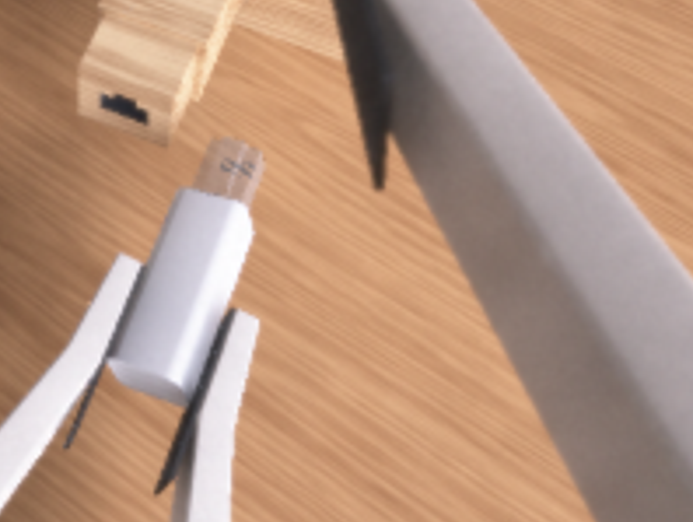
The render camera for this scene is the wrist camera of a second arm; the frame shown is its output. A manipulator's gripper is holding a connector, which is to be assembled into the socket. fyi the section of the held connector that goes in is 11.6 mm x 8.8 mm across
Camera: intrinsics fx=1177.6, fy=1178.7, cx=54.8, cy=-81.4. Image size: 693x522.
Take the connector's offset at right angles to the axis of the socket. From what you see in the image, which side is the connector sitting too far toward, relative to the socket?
The right
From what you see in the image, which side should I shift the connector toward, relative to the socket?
The left
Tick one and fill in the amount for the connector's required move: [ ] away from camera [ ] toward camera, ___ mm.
Away from camera, 5.0 mm
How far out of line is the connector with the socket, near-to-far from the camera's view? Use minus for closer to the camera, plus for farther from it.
-5.0 mm
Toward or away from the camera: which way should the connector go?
Away from the camera
